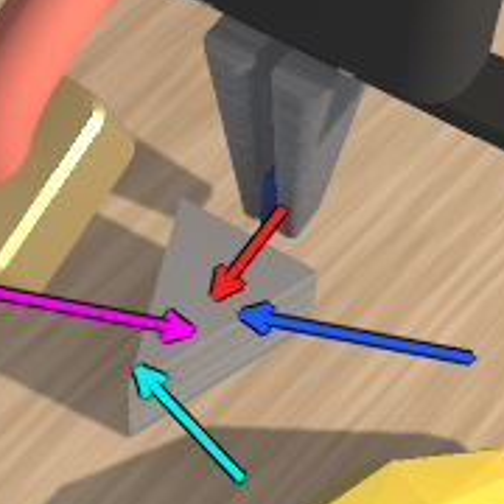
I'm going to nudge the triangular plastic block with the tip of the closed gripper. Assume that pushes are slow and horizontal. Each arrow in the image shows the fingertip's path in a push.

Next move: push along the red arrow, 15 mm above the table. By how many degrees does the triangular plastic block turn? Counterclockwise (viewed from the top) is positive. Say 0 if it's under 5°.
0
